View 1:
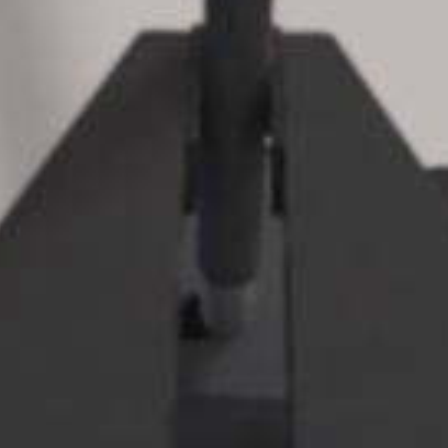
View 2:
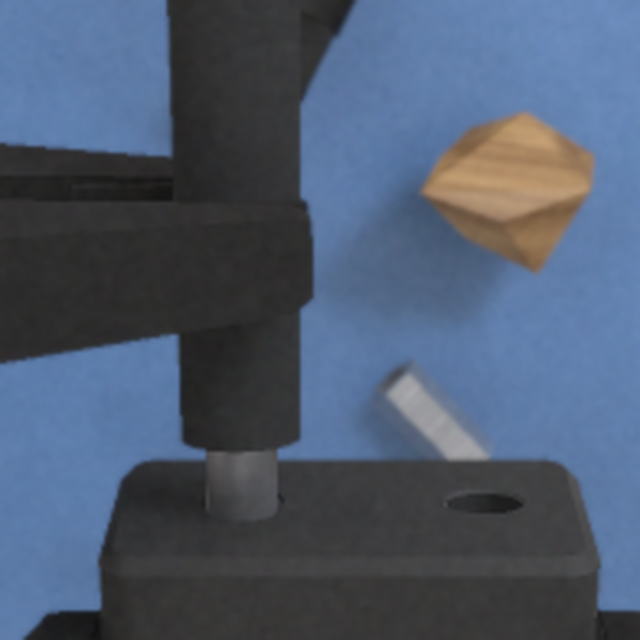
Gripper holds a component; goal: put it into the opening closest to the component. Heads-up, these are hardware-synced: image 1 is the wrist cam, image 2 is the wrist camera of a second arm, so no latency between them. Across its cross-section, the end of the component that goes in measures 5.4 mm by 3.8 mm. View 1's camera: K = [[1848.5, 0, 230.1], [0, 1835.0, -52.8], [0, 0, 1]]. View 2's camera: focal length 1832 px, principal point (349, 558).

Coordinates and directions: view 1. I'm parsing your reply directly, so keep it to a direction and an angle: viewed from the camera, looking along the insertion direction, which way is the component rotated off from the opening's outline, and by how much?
counterclockwise 7°

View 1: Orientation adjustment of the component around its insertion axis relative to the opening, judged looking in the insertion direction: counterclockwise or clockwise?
clockwise

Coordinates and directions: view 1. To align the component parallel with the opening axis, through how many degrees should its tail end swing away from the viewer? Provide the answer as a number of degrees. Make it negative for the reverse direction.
-1

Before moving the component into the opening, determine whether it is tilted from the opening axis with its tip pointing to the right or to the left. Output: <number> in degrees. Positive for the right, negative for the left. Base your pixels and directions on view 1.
-1

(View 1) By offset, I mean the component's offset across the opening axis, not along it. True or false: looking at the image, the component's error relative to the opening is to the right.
True
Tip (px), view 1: (226, 315)
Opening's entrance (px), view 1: (197, 315)
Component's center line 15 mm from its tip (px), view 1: (232, 160)
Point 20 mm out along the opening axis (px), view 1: (197, 106)
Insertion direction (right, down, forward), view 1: [-0.01, 0.88, 0.47]
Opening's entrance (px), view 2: (242, 501)
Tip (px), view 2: (242, 511)
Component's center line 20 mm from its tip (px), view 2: (238, 255)
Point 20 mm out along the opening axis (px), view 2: (235, 246)
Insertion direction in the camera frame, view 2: [0.00, 0.90, 0.44]
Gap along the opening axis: 0.2 mm
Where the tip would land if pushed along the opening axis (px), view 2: (242, 513)
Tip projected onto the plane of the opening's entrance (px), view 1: (226, 317)
